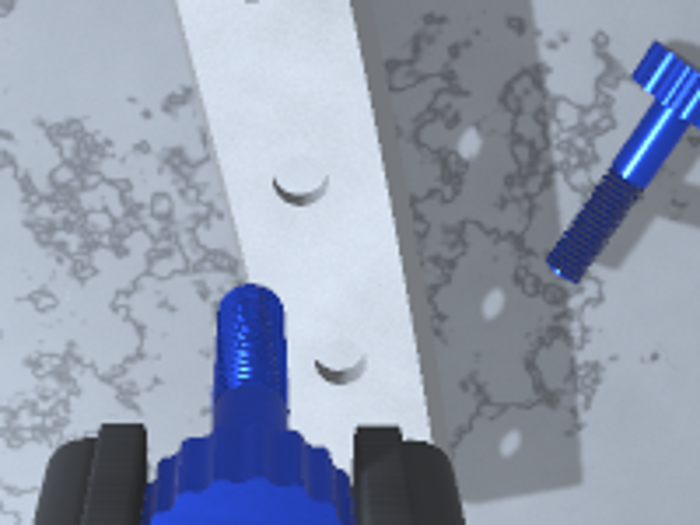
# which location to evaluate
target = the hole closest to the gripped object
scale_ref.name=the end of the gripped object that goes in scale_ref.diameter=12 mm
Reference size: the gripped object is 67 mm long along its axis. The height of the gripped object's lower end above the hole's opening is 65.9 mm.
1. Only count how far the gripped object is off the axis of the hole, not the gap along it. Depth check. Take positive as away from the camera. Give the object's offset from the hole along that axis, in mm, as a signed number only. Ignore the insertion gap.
-2
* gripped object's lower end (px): (251, 312)
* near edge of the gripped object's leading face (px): (249, 283)
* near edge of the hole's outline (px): (299, 154)
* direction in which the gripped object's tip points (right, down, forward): [0.04, -0.60, 0.80]
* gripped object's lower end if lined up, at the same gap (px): (314, 318)
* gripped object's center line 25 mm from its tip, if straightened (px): (250, 387)
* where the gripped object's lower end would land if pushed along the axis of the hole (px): (251, 175)
